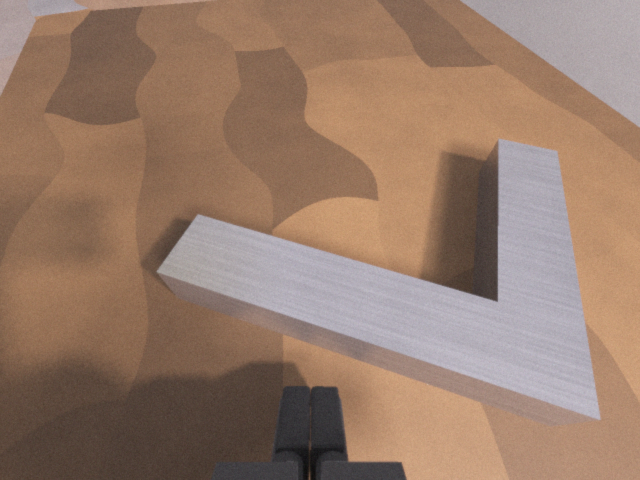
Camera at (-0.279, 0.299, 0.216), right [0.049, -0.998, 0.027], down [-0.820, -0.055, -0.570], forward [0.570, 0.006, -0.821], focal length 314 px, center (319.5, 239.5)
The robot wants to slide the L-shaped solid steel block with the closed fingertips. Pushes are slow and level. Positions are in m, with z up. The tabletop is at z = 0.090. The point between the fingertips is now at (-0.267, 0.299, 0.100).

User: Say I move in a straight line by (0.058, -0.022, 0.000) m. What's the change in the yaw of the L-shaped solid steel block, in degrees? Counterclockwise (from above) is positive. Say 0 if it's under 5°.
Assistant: -16
